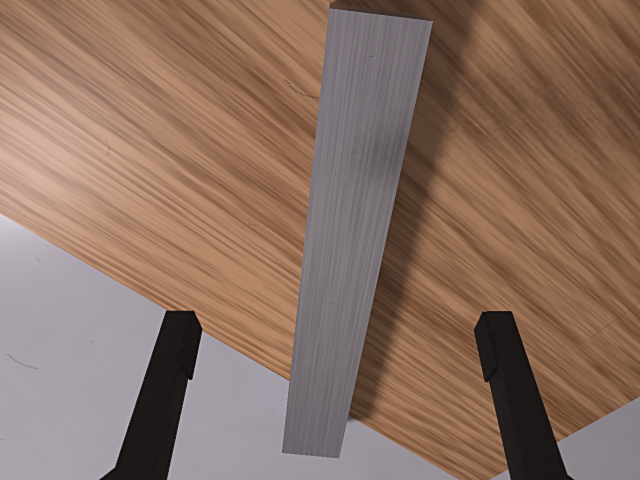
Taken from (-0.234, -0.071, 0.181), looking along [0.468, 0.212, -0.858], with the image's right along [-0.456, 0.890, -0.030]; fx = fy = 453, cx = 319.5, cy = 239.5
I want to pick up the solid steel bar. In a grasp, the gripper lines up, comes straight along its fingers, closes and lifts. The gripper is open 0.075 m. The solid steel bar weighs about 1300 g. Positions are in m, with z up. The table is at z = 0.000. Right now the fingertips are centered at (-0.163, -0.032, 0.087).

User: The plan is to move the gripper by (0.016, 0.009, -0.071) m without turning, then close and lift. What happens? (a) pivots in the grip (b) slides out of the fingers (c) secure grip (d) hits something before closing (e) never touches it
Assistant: a

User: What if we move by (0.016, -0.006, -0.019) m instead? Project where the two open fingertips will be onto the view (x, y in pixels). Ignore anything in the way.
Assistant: (180, 306) and (415, 306)

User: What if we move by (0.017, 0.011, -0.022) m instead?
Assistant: (231, 321) and (456, 322)

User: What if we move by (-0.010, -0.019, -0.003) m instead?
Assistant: (143, 260) and (436, 259)

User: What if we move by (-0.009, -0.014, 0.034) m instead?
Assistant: (98, 380) and (496, 383)

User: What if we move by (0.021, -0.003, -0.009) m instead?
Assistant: (175, 342) and (420, 343)
